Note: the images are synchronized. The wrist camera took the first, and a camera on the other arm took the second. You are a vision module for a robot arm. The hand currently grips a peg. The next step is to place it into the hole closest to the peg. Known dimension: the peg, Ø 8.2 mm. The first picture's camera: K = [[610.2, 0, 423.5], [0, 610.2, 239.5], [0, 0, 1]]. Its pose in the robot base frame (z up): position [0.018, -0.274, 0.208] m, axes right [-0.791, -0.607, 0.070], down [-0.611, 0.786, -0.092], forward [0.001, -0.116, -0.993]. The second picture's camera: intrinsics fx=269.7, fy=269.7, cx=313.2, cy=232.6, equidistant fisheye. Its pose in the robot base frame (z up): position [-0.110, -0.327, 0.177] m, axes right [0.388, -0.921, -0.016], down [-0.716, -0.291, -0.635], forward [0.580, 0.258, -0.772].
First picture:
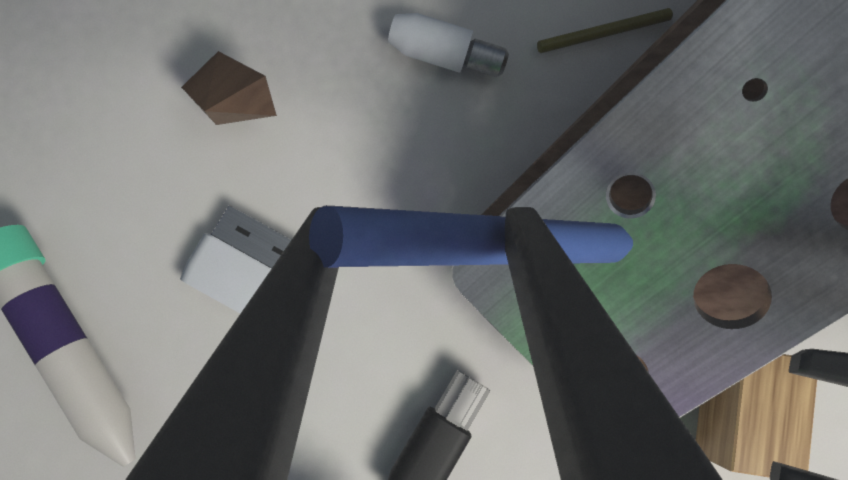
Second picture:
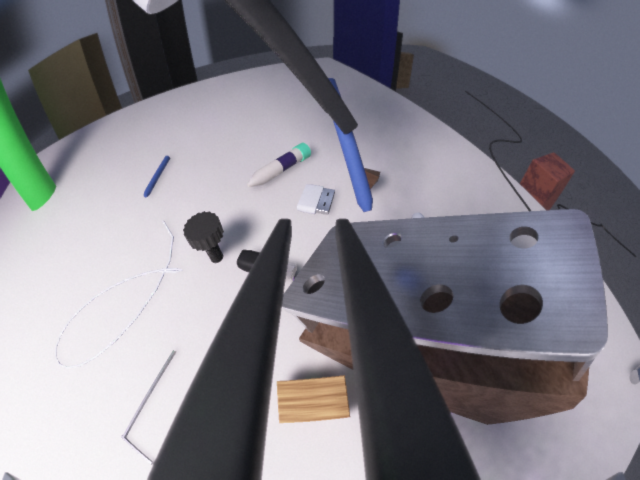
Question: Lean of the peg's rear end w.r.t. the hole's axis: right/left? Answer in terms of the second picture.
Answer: Right
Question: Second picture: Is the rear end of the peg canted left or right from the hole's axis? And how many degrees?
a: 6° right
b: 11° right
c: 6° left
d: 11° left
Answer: b
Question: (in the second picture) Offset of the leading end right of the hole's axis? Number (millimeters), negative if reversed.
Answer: -5
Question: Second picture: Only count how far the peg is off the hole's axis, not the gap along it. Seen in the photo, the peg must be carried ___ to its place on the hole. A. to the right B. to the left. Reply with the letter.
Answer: A
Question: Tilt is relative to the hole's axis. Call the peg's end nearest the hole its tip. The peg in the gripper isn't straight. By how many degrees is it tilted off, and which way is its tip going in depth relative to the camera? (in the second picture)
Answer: 31°, tip toward the camera
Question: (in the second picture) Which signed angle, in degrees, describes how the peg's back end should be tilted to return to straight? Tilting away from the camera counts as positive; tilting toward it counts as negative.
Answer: -31°
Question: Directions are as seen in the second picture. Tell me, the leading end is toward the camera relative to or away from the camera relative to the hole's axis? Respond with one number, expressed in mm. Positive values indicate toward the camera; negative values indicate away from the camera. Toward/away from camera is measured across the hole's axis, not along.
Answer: 0
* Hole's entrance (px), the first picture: (630, 195)
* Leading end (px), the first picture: (623, 243)
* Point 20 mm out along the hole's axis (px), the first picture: (627, 218)
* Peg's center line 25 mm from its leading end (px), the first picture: (552, 241)
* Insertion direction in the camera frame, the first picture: [0.33, -0.31, 0.89]
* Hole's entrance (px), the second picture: (391, 240)
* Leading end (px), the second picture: (367, 211)
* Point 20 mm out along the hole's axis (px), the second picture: (378, 210)
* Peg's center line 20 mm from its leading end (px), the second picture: (357, 172)
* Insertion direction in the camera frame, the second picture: [0.49, 0.74, 0.46]
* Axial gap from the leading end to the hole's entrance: 23 mm
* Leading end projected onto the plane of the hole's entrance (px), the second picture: (384, 244)
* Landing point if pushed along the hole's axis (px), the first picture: (627, 214)
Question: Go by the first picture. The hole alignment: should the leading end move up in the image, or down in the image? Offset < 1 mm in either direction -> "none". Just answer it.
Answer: Up
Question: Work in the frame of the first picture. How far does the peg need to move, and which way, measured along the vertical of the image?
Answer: 5 mm toward the top
